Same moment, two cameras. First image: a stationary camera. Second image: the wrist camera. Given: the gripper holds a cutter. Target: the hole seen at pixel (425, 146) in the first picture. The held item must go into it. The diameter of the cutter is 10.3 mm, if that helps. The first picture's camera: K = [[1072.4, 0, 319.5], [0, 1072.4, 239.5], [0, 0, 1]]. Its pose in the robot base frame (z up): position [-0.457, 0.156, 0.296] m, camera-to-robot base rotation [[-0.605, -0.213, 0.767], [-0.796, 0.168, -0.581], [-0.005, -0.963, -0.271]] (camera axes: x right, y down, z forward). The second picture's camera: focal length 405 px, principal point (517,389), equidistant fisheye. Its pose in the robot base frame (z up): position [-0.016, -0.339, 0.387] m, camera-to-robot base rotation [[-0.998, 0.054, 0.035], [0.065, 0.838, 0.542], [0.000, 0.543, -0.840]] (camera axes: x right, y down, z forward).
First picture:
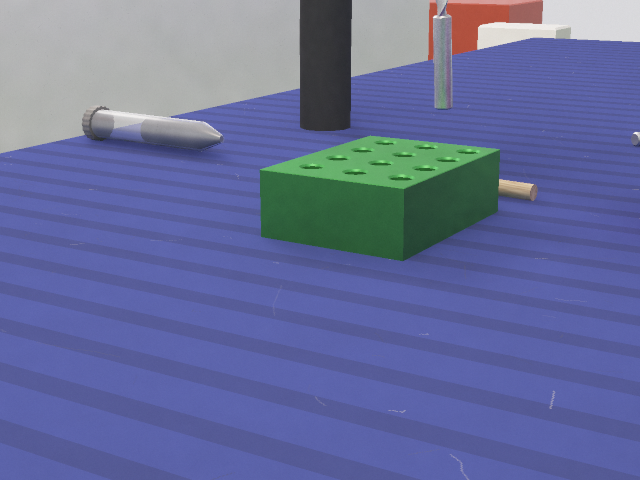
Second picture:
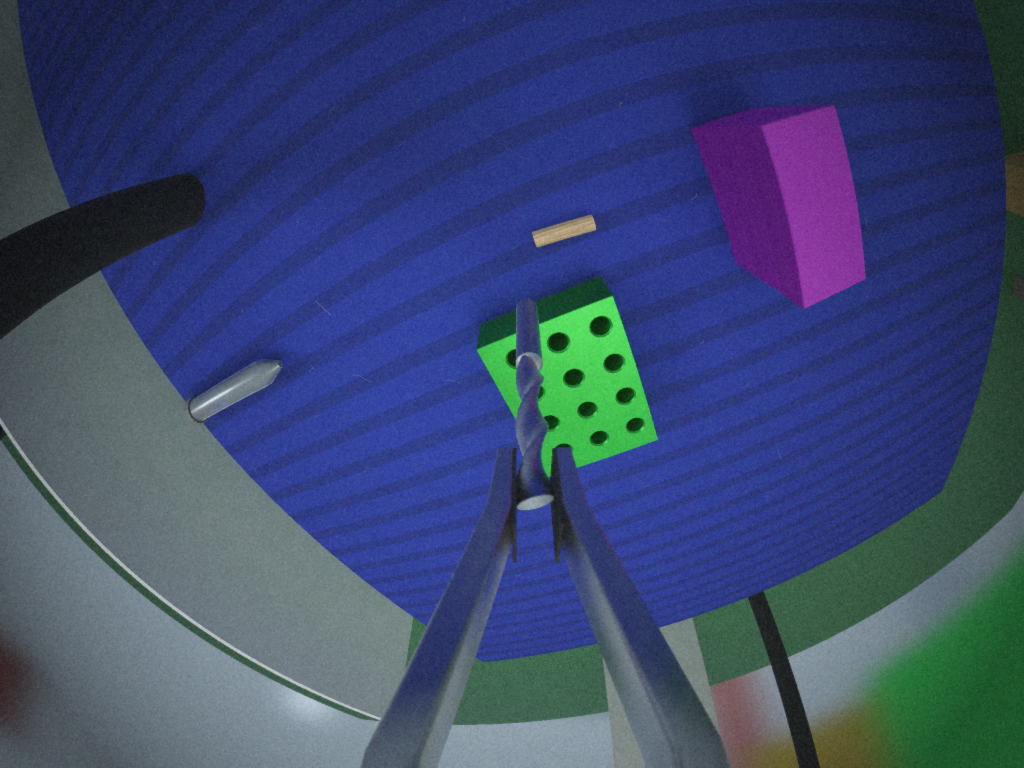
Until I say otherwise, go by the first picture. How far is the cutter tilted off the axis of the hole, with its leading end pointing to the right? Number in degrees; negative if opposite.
3

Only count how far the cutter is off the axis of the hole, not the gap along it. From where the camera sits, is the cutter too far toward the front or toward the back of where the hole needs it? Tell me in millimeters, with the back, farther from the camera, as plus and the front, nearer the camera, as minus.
+31.6 mm

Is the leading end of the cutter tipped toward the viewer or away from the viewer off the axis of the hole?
Away

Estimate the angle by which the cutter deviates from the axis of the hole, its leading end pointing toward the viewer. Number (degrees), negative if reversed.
-2
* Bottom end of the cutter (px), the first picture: (443,108)
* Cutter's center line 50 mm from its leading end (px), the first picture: (442,19)
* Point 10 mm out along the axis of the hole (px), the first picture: (426,128)
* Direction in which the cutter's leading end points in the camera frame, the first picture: [0.05, 0.95, 0.30]
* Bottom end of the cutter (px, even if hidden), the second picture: (526,307)
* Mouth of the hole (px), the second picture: (558,342)
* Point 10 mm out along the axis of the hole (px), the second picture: (560,351)
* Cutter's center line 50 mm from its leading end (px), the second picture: (529,362)
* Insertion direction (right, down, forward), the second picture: [0.00, -0.54, 0.84]
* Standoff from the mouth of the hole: 16.2 mm
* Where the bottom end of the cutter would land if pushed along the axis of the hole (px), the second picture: (526,296)
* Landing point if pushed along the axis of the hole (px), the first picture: (443,136)

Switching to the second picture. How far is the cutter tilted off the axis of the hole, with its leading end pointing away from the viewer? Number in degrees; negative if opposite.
-3

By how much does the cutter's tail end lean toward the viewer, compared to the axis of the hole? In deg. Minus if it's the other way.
-3
